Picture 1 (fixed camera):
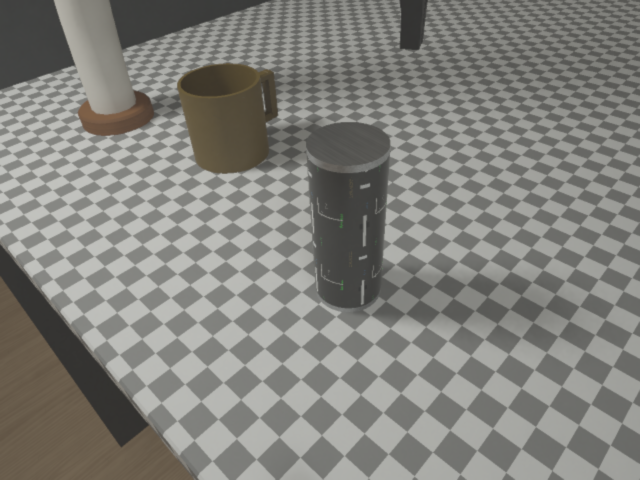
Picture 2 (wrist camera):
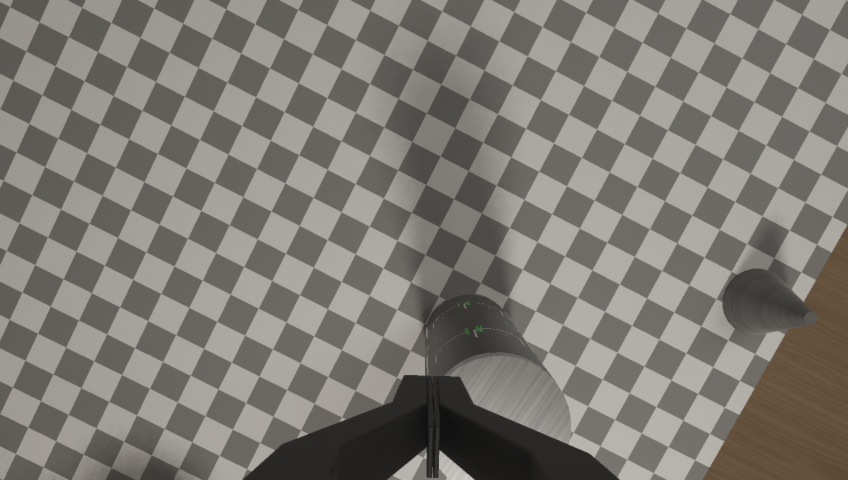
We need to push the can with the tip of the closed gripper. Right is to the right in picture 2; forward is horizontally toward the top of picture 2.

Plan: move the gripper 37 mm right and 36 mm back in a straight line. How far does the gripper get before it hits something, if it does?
All the way
